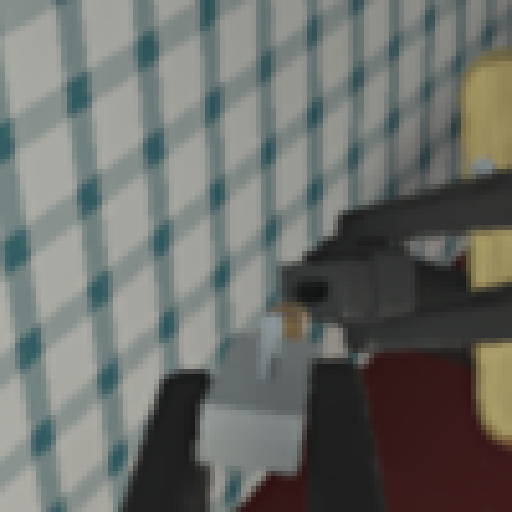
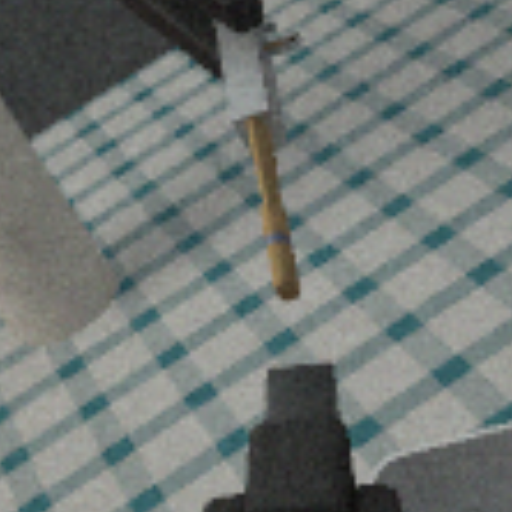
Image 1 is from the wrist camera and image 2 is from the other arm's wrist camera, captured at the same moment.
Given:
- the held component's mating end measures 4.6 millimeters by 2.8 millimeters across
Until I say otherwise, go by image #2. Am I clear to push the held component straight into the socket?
No. Swing the held component's tail end 10° to the right and 20° further from the camera, pivoting on its tip. Twist it 12° anticlockwise, as seen from its tail end. Move the held component 2.4 mm to the right and 3.0 mm further from the camera. Then slide it straight in.

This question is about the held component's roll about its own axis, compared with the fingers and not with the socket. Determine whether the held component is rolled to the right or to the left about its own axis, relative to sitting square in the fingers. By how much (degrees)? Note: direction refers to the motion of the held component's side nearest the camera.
Can't tell exactly from this view: probably between 25° left and 12° right. I'd look again from closer, or from another side.
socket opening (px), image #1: [310, 291]
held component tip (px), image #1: [287, 315]
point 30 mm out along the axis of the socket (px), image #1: [203, 311]
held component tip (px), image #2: [287, 292]
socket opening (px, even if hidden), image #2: [304, 393]
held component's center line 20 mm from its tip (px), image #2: [265, 161]
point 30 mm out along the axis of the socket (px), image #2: [308, 240]
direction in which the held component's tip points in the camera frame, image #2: [0.17, 0.88, -0.45]
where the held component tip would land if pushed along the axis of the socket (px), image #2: [284, 372]
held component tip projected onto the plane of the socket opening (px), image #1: [335, 304]

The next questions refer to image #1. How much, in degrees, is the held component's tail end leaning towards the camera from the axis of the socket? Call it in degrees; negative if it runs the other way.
20

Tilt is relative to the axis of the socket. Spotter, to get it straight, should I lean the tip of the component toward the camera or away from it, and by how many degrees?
Toward the camera, 20°

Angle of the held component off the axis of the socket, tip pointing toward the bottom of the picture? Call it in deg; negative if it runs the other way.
-10
